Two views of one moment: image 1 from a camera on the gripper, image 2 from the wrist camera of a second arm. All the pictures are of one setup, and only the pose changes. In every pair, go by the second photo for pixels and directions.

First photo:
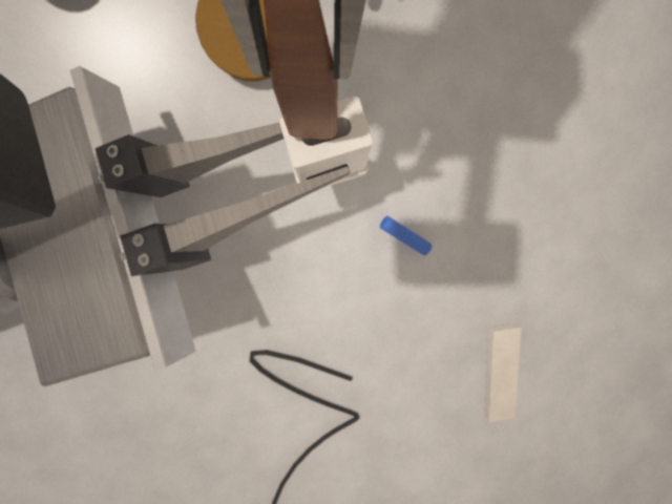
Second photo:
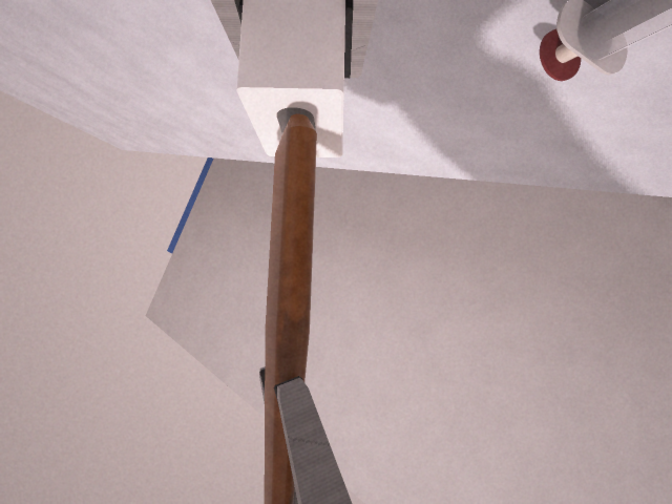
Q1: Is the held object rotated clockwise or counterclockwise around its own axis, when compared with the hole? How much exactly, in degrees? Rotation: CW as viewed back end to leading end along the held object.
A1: Clockwise, 19°
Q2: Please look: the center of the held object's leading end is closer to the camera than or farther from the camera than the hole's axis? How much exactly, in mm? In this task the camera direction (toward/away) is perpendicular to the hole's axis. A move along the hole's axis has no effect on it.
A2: Closer, 5 mm
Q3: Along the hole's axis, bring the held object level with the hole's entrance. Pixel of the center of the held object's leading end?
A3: (295, 118)
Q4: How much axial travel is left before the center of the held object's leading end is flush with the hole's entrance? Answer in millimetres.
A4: 2 mm

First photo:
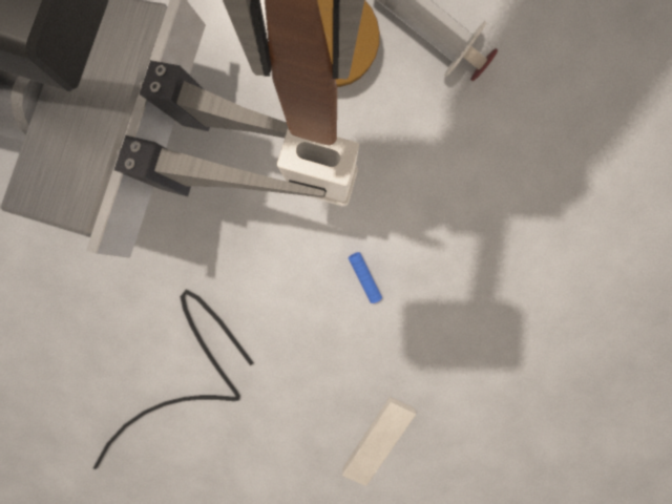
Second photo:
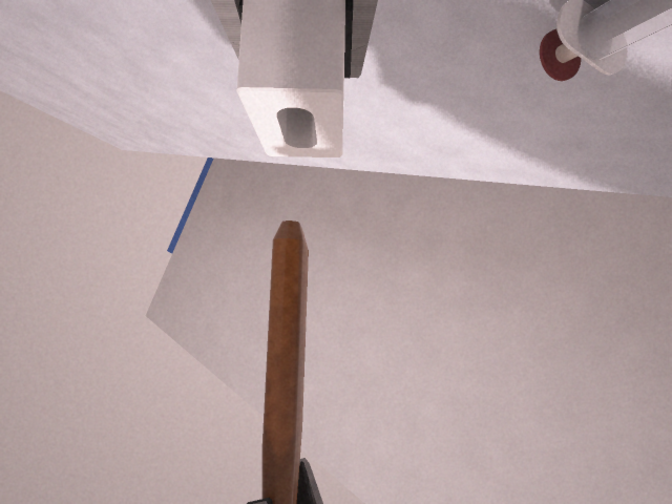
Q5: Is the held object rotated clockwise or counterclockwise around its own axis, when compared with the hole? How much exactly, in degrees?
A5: 0°
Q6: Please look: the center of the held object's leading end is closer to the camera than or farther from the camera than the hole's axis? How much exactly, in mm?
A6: Closer, 1 mm
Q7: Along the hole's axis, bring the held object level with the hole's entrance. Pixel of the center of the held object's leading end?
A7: (296, 128)
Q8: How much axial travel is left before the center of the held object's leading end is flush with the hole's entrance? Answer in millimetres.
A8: 21 mm

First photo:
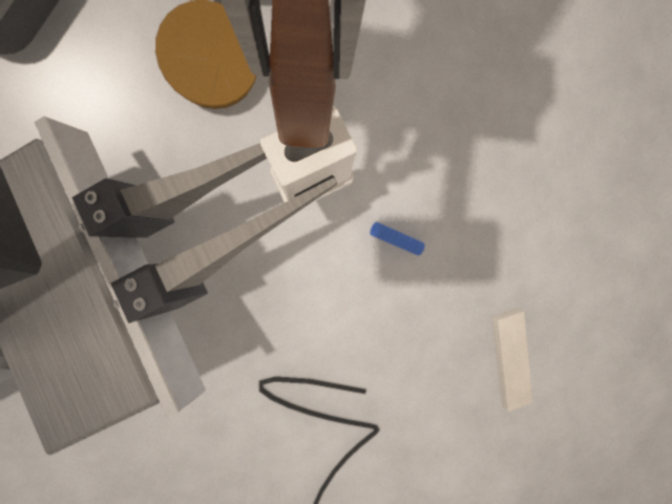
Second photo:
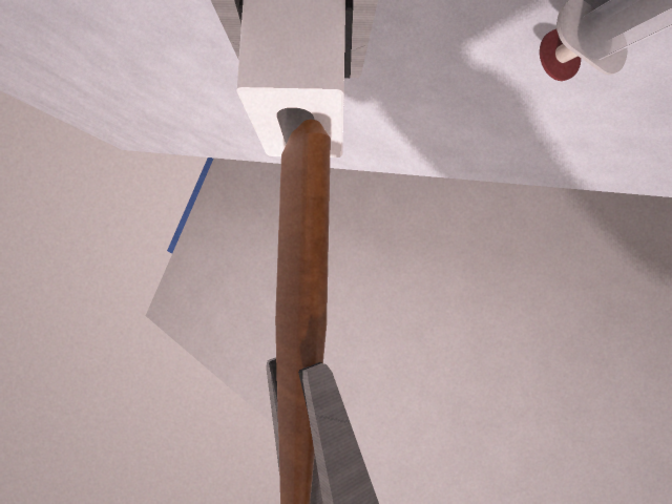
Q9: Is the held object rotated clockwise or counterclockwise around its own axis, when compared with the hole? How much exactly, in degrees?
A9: Clockwise, 28°
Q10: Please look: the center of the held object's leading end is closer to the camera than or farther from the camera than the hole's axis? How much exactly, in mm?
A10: Closer, 1 mm
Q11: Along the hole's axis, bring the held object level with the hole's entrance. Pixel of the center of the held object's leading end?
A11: (305, 127)
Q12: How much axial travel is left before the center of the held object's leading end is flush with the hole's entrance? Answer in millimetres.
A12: 0 mm
